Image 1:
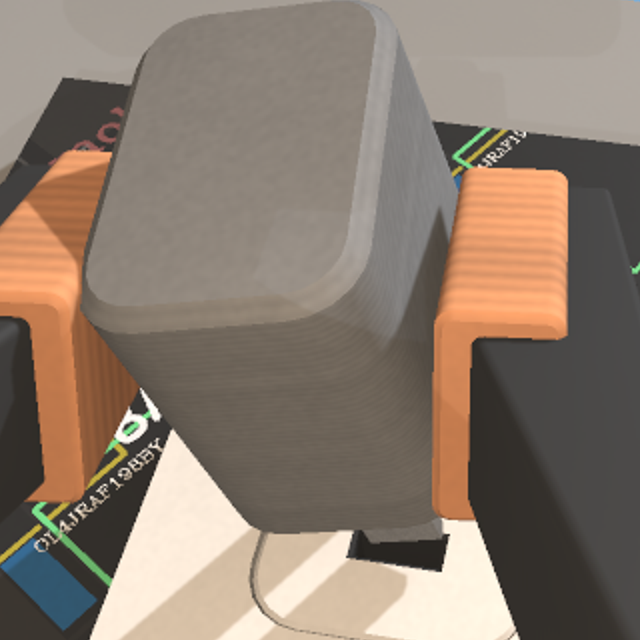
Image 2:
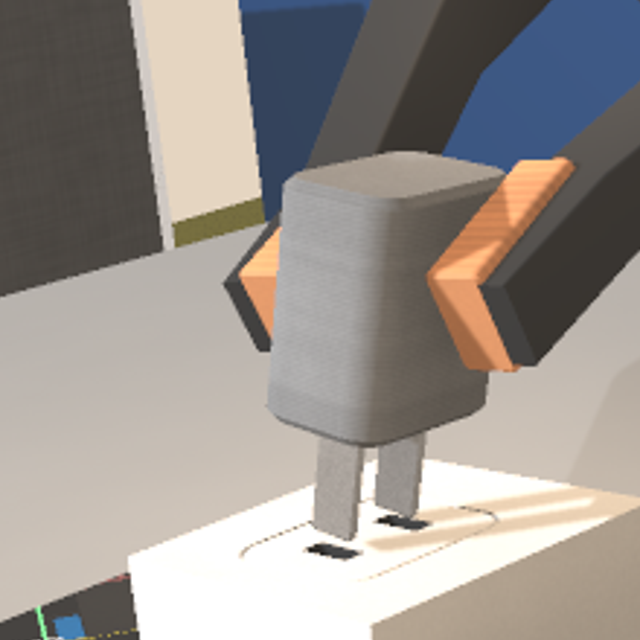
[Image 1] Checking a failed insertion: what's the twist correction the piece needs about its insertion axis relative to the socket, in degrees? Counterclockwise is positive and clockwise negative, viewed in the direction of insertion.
-7°

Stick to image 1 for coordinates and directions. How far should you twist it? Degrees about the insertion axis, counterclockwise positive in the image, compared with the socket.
-7

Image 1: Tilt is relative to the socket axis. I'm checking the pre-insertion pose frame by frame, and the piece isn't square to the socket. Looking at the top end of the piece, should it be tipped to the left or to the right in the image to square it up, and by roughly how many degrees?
To the right, about 11°

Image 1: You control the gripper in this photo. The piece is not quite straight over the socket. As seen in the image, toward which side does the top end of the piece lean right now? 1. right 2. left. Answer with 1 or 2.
2

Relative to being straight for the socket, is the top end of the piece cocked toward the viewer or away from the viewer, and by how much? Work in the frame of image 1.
Toward the viewer, 2°
